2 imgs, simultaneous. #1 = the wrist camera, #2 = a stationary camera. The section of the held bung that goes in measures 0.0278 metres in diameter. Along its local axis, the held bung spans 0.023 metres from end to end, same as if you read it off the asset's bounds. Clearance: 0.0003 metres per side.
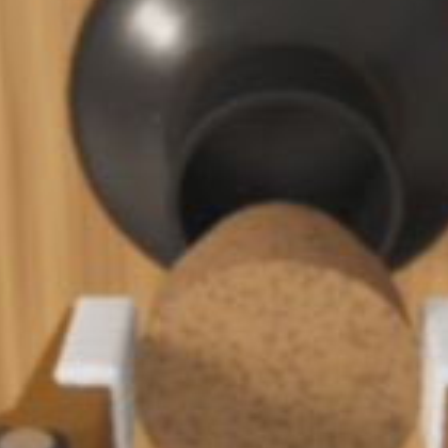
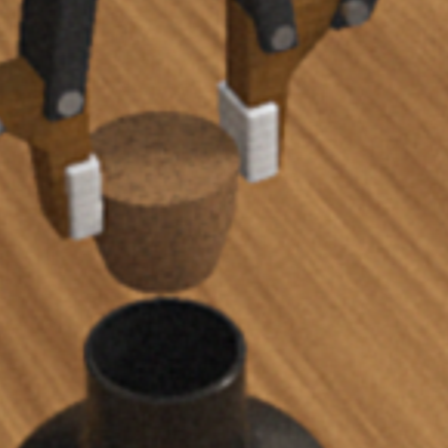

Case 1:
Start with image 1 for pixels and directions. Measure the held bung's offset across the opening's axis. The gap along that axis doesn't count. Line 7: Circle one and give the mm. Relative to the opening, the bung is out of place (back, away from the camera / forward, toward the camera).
Back, away from the camera, 1.8 mm

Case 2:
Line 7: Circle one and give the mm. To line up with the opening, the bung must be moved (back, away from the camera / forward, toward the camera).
Forward, toward the camera, 1.8 mm

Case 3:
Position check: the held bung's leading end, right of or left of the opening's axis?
Left

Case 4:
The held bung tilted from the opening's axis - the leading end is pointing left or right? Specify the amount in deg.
0°
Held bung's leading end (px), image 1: [279, 284]
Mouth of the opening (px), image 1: [285, 205]
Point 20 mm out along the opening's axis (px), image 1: [285, 271]
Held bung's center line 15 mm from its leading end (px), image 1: [278, 350]
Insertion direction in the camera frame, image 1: [0.00, -0.30, 0.95]
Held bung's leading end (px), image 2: [161, 259]
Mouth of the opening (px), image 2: [164, 347]
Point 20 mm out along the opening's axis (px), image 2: [162, 265]
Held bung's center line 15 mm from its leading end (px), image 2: [159, 193]
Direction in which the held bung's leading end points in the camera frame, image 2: [0.02, 0.71, 0.70]
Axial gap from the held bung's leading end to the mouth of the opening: 19.8 mm
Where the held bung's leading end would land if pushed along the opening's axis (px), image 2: [164, 341]
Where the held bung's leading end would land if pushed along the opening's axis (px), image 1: [279, 218]

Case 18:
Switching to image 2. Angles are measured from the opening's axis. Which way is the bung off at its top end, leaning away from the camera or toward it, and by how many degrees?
Away from the camera, 2°

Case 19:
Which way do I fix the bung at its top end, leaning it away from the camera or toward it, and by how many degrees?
Toward the camera, 2°
